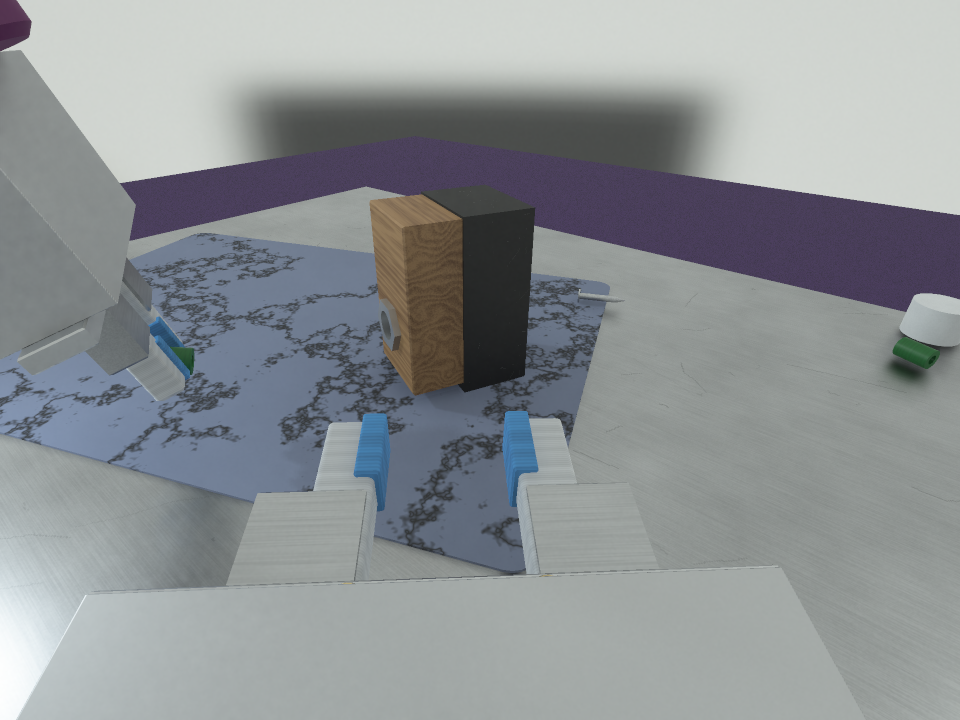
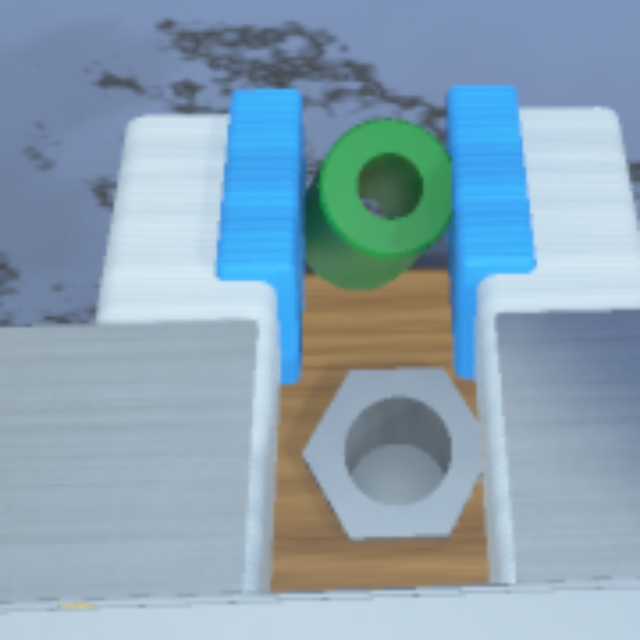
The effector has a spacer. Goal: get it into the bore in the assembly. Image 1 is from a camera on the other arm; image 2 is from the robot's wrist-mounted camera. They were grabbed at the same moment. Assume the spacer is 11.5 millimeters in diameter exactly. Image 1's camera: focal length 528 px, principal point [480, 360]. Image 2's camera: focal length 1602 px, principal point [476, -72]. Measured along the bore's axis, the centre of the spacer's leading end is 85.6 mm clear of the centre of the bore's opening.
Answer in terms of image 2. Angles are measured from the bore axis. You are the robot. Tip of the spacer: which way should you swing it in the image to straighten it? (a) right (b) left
a
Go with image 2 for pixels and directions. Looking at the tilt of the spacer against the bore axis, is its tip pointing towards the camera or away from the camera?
Away
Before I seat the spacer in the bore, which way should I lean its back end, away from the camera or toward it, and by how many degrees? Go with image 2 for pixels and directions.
Away from the camera, by 13 degrees.
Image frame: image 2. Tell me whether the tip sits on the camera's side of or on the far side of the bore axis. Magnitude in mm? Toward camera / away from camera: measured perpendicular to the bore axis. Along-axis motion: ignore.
4 mm to the camera's side
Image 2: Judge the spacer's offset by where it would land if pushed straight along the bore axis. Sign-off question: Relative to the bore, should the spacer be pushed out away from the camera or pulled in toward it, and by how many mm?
Out away from the camera, 4 mm
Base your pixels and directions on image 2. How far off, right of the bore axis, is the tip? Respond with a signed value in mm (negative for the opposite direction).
-4
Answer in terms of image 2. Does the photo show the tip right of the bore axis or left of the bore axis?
Left
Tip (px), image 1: [192, 361]
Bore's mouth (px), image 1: [385, 325]
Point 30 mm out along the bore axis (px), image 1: [324, 338]
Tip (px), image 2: [358, 226]
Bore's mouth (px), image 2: [398, 450]
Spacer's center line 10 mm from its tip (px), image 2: [375, 204]
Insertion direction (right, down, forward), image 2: [-0.05, 0.56, 0.83]
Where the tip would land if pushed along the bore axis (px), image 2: [367, 483]
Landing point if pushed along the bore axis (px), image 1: [387, 321]
